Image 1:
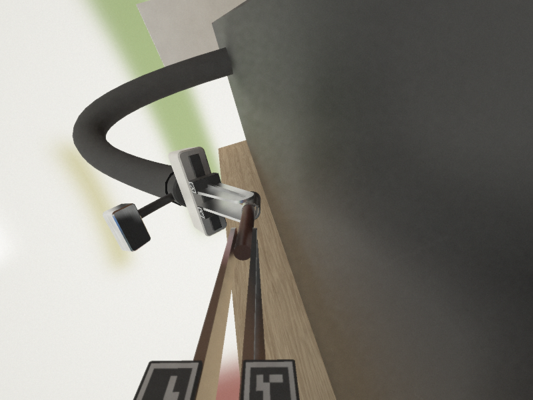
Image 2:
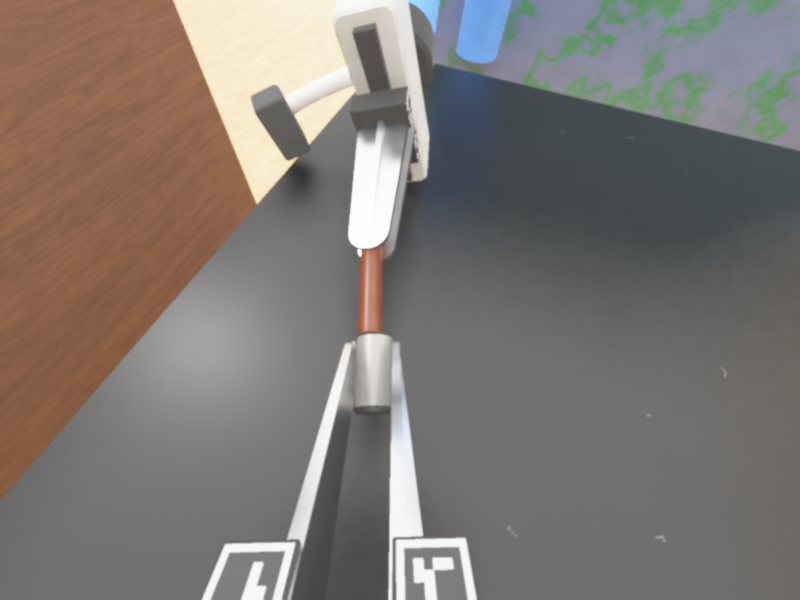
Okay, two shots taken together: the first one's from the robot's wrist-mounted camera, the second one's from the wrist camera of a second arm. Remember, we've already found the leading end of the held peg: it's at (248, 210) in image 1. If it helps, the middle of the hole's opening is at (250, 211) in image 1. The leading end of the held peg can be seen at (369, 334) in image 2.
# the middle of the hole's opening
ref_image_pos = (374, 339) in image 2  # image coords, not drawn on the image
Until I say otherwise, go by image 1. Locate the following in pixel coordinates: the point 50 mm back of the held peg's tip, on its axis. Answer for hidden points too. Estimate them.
(245, 236)

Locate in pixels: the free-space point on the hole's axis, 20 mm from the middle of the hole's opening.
(249, 220)

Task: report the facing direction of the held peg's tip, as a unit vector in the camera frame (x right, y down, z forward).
[-0.02, -0.36, 0.93]

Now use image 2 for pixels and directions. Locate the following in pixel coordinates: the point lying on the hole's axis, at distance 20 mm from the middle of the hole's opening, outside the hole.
(375, 304)

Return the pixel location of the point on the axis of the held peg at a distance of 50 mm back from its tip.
(371, 253)

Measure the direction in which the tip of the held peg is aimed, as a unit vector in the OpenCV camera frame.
[0.02, 0.91, -0.41]

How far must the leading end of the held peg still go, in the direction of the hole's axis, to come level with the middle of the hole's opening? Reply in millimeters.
2.1 mm

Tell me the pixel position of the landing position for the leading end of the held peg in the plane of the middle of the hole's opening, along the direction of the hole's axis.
(369, 338)

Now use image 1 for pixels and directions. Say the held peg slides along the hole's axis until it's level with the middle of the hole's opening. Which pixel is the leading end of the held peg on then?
(249, 209)

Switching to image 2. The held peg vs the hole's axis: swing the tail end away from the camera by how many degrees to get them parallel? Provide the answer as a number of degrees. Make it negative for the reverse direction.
0

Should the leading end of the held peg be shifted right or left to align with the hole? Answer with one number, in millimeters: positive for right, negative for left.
2.7

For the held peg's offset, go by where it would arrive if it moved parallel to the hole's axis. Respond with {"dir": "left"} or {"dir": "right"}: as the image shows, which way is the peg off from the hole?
{"dir": "left"}

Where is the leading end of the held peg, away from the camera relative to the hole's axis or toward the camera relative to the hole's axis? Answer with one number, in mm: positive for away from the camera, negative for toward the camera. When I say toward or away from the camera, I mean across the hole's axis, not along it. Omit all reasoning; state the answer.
-1.1
